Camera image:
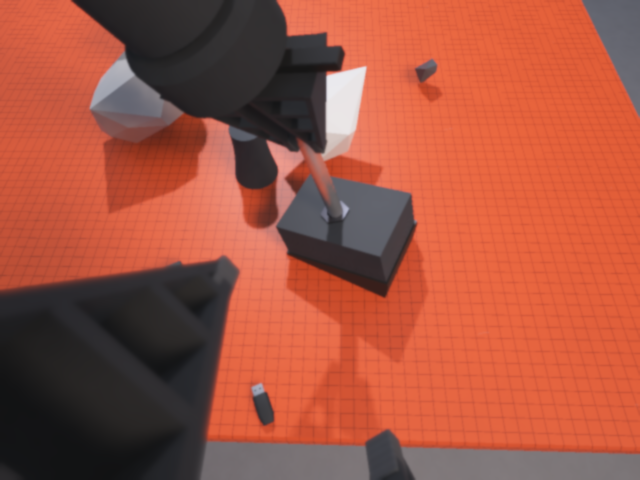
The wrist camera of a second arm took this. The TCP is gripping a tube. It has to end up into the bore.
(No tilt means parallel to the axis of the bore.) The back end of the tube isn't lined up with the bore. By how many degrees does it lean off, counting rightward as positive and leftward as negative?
-3°
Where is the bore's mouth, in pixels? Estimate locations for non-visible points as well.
(334, 211)
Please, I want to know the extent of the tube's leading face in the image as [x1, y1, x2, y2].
[328, 205, 343, 217]
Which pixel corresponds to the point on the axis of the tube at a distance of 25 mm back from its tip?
(326, 190)
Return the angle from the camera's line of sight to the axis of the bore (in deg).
42
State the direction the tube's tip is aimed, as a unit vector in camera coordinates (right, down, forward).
[0.28, 0.55, 0.78]
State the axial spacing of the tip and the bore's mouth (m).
0.000
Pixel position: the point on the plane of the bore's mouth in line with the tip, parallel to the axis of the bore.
(335, 211)
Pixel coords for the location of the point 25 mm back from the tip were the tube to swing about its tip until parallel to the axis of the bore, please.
(328, 189)
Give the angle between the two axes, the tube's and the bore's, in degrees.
3
